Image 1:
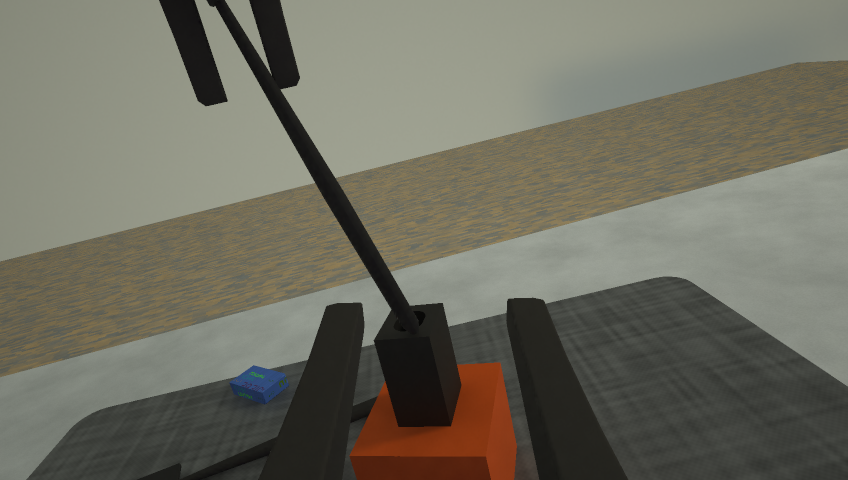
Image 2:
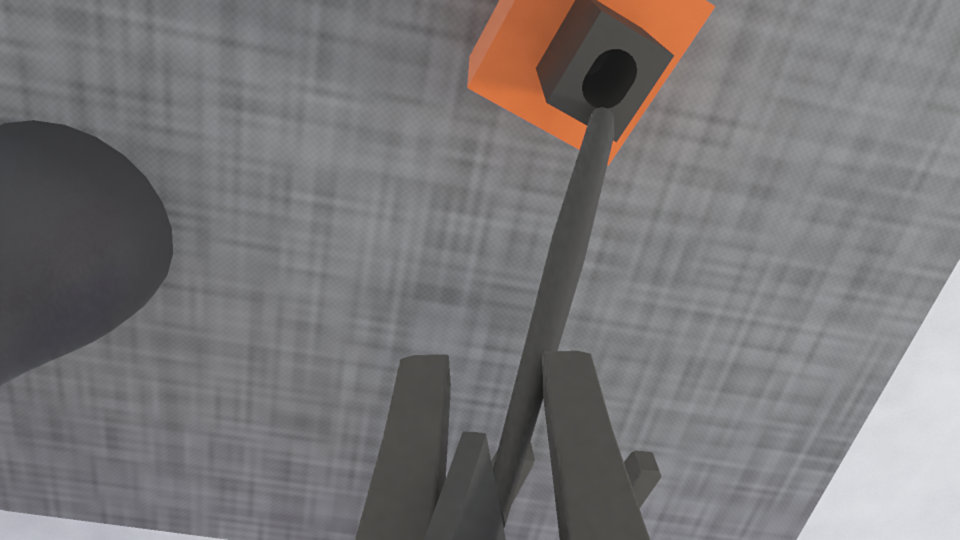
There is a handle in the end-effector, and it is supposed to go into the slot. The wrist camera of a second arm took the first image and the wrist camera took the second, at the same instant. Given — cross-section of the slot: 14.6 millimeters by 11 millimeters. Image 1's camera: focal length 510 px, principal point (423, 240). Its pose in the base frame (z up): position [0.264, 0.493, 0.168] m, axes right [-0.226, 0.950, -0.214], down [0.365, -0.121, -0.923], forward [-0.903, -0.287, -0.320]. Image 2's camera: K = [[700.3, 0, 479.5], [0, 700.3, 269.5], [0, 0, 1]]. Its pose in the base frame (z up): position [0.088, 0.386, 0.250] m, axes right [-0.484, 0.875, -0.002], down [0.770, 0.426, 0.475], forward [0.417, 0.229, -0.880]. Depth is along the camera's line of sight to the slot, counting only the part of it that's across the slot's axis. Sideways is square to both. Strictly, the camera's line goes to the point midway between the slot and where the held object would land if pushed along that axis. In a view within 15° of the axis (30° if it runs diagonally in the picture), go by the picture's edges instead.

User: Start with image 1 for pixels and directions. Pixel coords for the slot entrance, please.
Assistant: (409, 320)
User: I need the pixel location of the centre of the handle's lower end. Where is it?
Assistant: (413, 329)
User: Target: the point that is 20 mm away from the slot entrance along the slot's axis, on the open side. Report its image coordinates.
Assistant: (397, 271)
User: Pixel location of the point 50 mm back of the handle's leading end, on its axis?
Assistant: (344, 213)
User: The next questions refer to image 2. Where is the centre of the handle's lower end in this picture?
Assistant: (604, 119)
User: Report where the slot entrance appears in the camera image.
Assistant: (609, 79)
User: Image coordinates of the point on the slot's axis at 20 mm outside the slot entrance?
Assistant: (624, 101)
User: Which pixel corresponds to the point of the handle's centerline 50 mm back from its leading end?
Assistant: (574, 227)
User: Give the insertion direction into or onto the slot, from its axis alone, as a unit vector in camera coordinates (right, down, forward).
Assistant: [0.00, -0.48, 0.88]
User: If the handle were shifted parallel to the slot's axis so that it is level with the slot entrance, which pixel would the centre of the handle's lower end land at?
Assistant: (603, 118)
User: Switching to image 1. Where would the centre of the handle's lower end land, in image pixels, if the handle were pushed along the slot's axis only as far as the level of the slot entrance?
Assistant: (414, 332)
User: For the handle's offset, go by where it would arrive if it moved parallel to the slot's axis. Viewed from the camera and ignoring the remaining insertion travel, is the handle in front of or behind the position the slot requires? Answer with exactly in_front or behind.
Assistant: in_front
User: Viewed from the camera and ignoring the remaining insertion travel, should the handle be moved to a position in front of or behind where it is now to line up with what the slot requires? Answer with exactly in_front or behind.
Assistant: behind
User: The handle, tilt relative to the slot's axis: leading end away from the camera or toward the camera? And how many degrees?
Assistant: Away, 10 degrees
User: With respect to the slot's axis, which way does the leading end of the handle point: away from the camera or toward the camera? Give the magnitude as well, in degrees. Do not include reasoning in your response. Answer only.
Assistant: Away, 10 degrees
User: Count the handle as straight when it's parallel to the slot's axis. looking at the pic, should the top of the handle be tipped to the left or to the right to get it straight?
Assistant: right
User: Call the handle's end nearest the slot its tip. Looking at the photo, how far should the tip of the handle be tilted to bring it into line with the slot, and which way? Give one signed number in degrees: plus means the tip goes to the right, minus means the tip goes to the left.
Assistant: -13°
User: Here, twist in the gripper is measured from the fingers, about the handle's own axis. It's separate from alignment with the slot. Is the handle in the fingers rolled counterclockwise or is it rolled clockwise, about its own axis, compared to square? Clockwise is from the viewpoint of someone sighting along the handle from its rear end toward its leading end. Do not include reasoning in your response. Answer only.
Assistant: Counterclockwise
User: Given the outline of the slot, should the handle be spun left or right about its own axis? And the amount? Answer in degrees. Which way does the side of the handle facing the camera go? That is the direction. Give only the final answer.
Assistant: Left, 36 degrees
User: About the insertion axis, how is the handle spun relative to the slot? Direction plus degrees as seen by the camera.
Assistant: CCW 36°
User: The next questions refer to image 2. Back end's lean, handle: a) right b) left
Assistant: b
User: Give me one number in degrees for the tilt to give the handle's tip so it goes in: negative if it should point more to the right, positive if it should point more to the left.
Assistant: +16°
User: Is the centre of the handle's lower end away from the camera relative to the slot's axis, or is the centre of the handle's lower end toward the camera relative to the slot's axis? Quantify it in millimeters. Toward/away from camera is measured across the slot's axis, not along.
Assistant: Away, 7.3 mm
